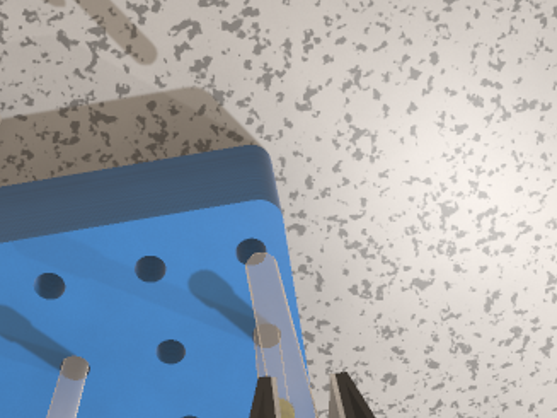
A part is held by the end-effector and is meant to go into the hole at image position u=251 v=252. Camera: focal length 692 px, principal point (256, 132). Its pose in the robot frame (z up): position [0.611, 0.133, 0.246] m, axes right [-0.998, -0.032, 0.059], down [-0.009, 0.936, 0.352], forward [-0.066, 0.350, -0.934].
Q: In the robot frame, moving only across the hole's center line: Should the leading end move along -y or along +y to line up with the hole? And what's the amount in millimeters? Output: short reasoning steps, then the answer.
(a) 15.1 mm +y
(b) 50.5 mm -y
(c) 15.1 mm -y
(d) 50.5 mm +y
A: Move right ≈ -2.5 mm, along [-0.99, -0.13, 0.00]
Move to the far side ≈ 14.9 mm, along [-0.13, 0.99, 0.00]
y: -2.5 × -0.13 + 14.9 × 0.99 = 15.1 mm
Answer: a
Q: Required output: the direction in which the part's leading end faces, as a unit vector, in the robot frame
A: [0.07, -0.06, -1.00]
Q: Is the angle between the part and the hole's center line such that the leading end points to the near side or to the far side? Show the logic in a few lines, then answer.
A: If it were straight, the part would be seen about 32° from end-on
It's seen about 35° from end-on
Its rear end leans 35 - 32 = 3° to the far side, so its leading end points to the near side
Answer: Near side
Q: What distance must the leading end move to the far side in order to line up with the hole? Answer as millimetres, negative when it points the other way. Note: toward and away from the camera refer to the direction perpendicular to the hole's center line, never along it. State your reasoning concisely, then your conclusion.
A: Leading end at (260, 264), hole at (251, 252)
Gap along the axis ≈ 32.4 mm
Pushed straight in, it lands at (254, 210)
Its miss has a component of 41.0 px to the near side
Scale that way ≈ 2.74 px/mm
Offset = 41.0 / 2.74 = 15.0 mm
Answer: 15.0
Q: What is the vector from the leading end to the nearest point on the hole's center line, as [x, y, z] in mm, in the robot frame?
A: [0.5, 15.1, 0.0]
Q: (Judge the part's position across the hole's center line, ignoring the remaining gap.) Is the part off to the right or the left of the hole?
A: It's off to the right.
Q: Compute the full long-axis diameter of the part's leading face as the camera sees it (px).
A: 29
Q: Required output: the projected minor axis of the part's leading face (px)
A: 24
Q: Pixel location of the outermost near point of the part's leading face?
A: (259, 252)
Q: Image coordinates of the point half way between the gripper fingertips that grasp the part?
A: (302, 409)
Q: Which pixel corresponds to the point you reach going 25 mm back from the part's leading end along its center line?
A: (274, 323)
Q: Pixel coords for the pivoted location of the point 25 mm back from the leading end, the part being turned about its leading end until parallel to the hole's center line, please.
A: (267, 319)
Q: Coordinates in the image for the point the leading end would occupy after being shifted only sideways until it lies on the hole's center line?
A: (257, 310)
